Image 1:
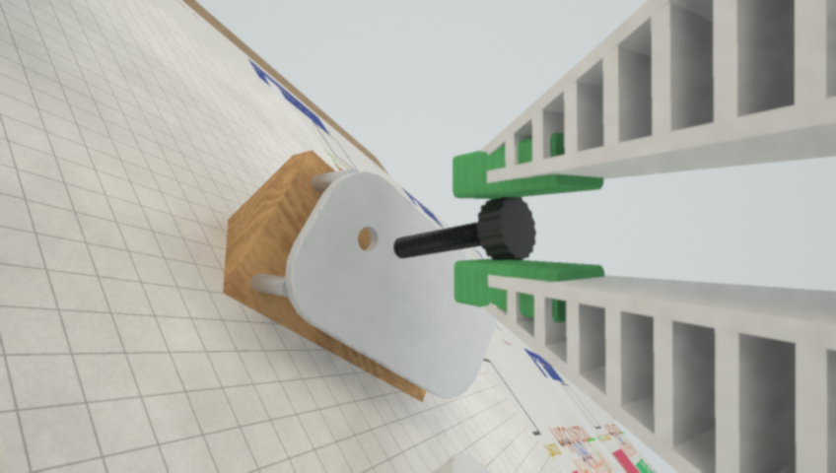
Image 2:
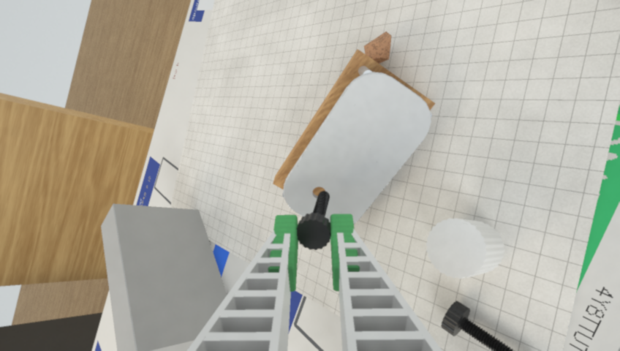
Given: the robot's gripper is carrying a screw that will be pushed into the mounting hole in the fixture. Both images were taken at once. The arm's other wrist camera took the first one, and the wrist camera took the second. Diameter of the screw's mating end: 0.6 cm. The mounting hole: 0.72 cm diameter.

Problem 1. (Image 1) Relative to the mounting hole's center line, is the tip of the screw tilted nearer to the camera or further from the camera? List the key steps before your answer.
If it were straight, the screw would be seen about 42° from end-on
It's seen about 44° from end-on
Its back end leans 44 - 42 = 2° further from the camera, so its tip points nearer to the camera
Answer: Nearer
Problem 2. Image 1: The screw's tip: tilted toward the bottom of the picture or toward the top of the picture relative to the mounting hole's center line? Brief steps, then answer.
Tip at x=400, y=248
30 mm back along its center line: x=490, y=232
If it were straight, that would be at x=488, y=250
The difference has a component of 18.7 px toward the top of the picture
At about 4.4 px/mm, that's 18.7 / 4.4 = 4.2 mm
Its back end leans asin(4.2 / 30) = 8° that way, so its tip points toward the bottom of the picture
Answer: Down
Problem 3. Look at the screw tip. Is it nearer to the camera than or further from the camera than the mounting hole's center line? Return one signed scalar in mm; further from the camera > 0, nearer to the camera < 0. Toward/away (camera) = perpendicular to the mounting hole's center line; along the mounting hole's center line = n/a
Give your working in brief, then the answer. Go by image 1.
Image 1: tip at x=400, y=248, mounting hole at x=368, y=239
Image 2: tip at x=324, y=195, mounting hole at x=319, y=192
Let g be the gap along the axis, d the offset away from image 1's camera, and s the offset downward in image 1
s ≈ 2.4 mm
In image 1 it looks 8.9 mm out along the axis: 0.61 g + 0.79 d - 0.01 s = 8.9
In image 2 it looks 1.6 mm out along the axis: 0.45 g - 0.89 d + 0.04 s = 1.6
Solving: g = 10.2 mm, d = 3.4 mm
Answer: 3.4
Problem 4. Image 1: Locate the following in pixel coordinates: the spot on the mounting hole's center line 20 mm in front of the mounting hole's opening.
x=416, y=239
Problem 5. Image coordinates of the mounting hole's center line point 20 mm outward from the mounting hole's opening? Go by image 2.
x=319, y=211
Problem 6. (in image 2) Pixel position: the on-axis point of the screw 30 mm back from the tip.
x=315, y=225
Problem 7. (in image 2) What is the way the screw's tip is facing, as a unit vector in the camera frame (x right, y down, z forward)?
[0.16, -0.37, 0.92]
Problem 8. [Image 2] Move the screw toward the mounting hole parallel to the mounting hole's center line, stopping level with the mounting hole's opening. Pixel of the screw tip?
x=323, y=187
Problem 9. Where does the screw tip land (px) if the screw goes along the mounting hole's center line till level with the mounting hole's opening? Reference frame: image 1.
x=377, y=247
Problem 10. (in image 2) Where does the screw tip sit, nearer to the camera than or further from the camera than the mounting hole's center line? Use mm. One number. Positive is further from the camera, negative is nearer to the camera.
-3.3
